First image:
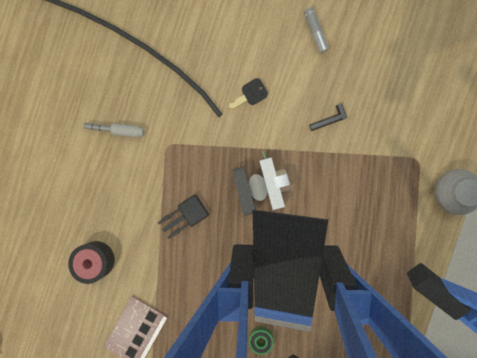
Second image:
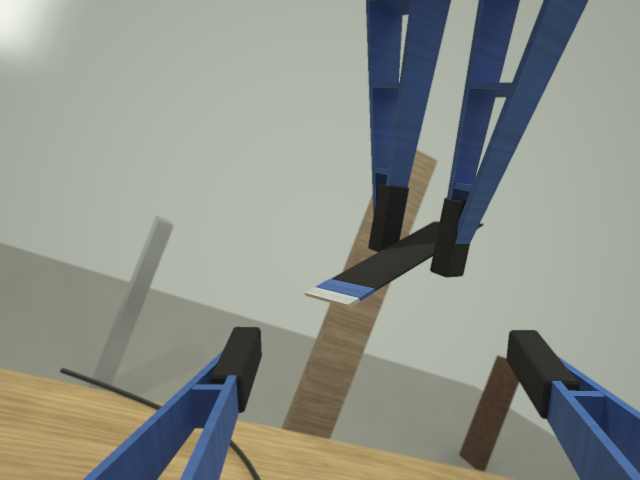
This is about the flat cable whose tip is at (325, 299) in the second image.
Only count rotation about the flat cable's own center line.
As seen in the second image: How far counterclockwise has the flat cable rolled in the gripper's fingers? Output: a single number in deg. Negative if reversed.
+11
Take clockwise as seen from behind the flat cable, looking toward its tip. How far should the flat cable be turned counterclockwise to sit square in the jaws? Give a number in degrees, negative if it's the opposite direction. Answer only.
+11
